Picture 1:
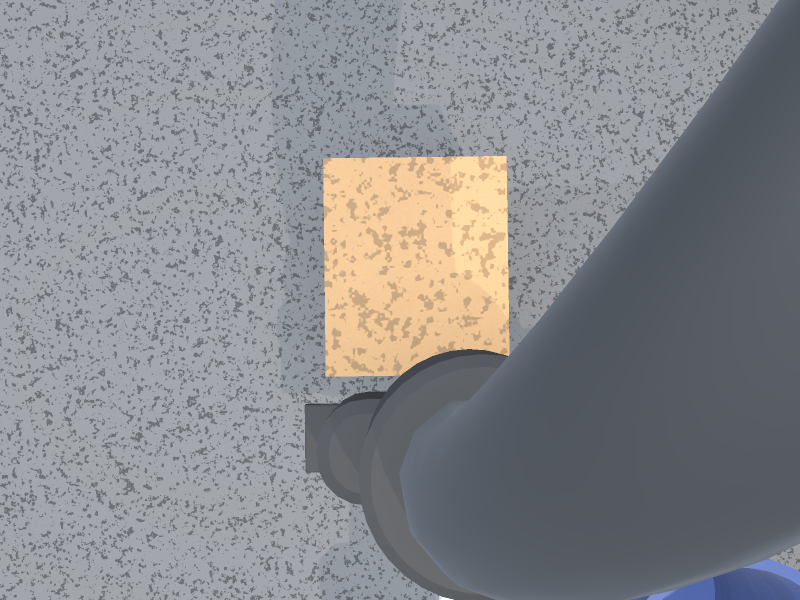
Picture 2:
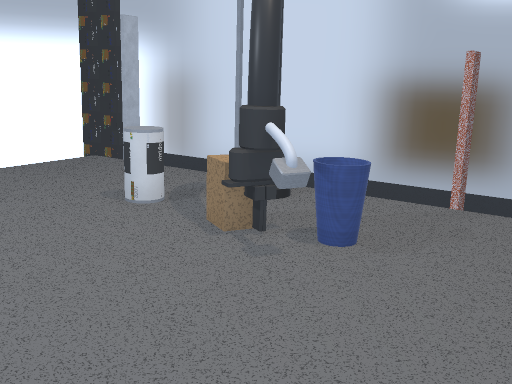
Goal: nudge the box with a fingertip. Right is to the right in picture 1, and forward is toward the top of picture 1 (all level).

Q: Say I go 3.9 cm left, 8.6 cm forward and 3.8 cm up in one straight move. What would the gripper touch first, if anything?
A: The box
